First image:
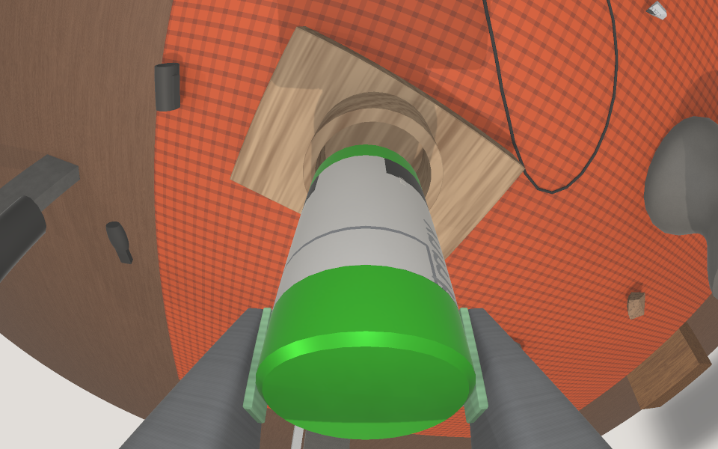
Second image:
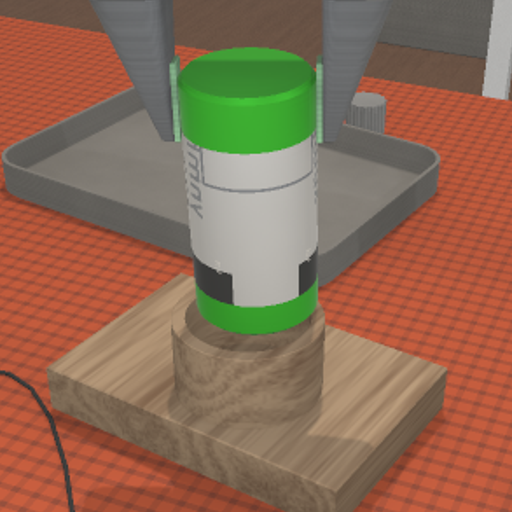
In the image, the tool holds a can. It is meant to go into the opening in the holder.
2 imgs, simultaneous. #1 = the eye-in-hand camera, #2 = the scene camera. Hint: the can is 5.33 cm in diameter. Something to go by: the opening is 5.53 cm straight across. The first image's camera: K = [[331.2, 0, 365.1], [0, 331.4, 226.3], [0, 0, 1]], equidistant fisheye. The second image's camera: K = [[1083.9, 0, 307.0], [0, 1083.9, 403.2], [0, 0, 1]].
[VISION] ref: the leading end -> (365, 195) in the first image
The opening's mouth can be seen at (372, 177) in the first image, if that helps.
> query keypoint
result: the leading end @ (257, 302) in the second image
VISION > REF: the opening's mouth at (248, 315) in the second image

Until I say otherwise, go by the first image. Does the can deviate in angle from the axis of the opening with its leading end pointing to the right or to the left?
Left
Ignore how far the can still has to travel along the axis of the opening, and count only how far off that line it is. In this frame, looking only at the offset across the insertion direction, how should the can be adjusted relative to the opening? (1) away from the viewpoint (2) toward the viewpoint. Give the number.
2
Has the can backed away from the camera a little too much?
Yes
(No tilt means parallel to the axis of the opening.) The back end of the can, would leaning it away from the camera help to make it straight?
Yes
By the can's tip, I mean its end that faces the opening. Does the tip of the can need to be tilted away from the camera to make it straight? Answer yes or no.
no
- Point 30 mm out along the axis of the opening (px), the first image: (371, 211)
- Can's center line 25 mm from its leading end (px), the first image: (365, 223)
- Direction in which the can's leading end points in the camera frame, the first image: [0.00, -0.54, 0.84]
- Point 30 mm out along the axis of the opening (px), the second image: (247, 255)
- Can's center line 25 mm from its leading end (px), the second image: (255, 253)
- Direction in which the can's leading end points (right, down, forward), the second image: [0.01, 0.78, 0.63]
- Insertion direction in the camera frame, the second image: [-0.02, 0.79, 0.61]
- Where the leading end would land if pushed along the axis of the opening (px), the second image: (257, 305)
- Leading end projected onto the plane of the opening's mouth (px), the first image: (365, 194)
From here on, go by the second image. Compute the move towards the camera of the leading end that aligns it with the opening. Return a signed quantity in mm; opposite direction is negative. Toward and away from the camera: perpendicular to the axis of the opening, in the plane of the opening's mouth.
8.7
